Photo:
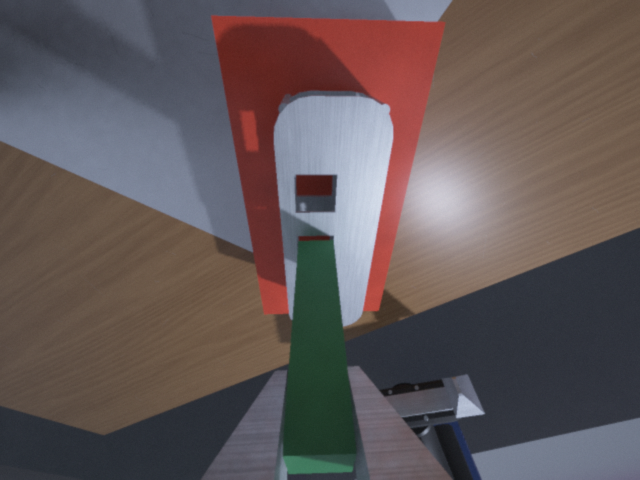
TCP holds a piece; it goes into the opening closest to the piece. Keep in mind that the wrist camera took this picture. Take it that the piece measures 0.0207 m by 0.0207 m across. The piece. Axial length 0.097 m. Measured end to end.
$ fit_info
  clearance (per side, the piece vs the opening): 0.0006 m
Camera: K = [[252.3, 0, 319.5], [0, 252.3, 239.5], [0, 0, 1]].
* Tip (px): [316, 254]
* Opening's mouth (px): [315, 250]
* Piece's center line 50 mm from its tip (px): [317, 326]
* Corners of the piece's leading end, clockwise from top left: [298, 241], [333, 240], [333, 266], [300, 266]
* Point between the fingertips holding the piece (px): [317, 382]
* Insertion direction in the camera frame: [-0.05, -0.58, 0.81]
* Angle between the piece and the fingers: 16 degrees
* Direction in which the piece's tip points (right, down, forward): [-0.02, -0.60, 0.80]
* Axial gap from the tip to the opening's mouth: 2 mm
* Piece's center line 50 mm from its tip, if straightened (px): [320, 324]
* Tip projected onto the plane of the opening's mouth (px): [316, 251]
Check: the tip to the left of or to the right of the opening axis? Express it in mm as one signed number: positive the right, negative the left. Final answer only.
1
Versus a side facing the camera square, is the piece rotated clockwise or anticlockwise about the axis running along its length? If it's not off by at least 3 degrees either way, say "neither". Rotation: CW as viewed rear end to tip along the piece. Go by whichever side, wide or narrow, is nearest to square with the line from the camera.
neither
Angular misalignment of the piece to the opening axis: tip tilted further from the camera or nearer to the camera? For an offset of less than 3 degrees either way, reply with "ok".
ok
